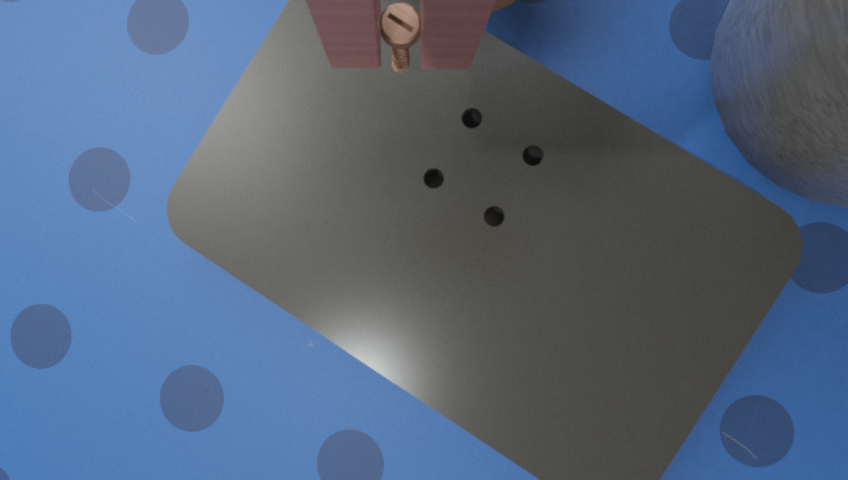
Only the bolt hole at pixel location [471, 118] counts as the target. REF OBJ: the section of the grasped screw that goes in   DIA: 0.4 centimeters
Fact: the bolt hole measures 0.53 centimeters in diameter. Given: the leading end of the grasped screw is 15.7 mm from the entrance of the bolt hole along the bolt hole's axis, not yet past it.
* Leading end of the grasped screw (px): (400, 64)
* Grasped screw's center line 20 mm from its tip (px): (400, 28)
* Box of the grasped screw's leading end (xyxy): [391, 56, 409, 73]
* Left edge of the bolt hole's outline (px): (461, 119)
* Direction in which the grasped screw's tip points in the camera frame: [-0.05, 0.01, 1.00]
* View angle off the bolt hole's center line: 14.0°
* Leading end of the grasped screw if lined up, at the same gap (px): (473, 101)
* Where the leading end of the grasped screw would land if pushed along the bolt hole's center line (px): (407, 86)

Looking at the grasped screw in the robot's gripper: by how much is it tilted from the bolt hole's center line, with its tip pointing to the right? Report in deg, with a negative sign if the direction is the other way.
-6.4

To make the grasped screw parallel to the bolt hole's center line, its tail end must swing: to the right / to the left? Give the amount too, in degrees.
Left, 6.4°

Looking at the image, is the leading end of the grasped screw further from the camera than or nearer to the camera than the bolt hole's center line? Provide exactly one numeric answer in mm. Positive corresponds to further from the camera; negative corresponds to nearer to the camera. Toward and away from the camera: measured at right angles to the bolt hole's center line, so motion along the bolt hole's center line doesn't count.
10.8

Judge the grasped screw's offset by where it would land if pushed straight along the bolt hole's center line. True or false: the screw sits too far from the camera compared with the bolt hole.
True

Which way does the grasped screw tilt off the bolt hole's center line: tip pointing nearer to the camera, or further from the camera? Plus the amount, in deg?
Further, 1.7°
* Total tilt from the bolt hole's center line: 6.6°
